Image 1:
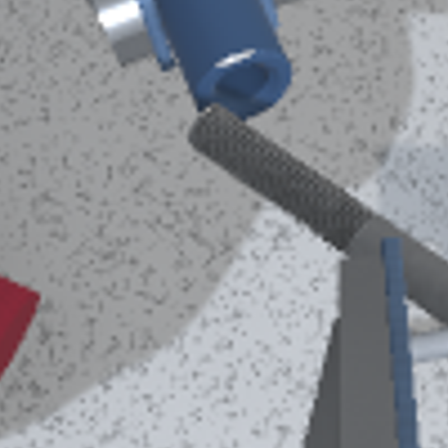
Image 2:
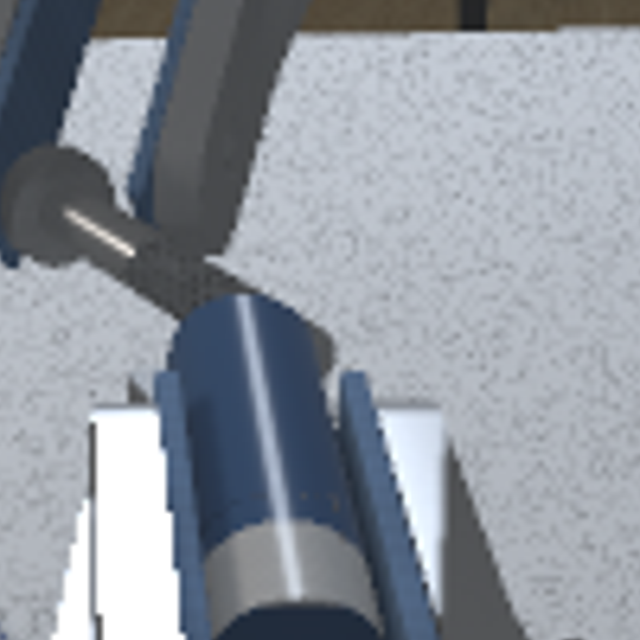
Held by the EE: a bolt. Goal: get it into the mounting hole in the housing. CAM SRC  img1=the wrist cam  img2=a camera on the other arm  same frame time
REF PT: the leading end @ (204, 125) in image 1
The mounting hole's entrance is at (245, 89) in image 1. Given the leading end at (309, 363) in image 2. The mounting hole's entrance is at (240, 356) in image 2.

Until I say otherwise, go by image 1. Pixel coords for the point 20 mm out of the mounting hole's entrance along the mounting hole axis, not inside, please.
(306, 228)
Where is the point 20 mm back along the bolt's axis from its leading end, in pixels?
(340, 219)
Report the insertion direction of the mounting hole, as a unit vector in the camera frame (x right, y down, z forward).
[-0.35, -0.82, 0.44]
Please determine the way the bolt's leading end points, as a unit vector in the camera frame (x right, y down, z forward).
[-0.77, -0.56, 0.30]
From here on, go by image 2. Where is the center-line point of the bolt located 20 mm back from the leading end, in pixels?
(175, 279)
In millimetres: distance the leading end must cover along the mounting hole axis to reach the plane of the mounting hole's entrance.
1.5 mm
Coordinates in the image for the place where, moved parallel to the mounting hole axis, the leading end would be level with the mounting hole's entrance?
(311, 372)
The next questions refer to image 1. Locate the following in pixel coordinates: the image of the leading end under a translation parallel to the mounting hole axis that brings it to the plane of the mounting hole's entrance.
(200, 115)
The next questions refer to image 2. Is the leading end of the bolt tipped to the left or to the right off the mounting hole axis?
right
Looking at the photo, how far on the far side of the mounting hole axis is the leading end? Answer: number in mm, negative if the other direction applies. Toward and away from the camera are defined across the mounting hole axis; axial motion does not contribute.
2.8
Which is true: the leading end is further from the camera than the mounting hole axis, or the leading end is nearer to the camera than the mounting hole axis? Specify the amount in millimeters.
further, 2.8 mm
